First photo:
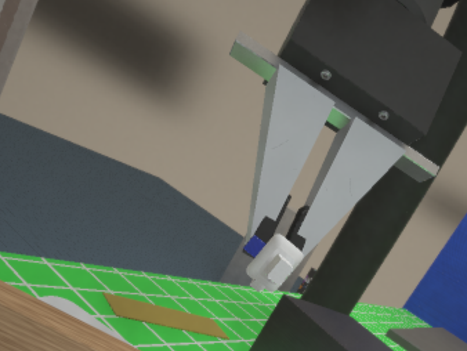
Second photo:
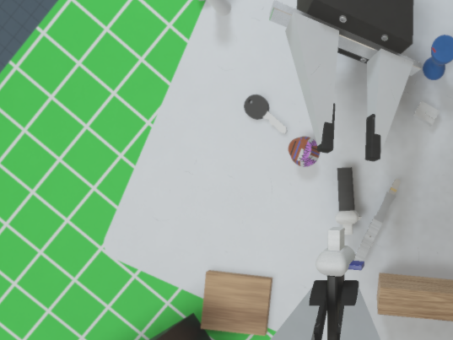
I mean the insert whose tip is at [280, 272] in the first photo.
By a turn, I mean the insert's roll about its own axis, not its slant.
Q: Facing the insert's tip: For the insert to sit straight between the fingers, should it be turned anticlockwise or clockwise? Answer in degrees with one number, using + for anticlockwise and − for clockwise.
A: 10
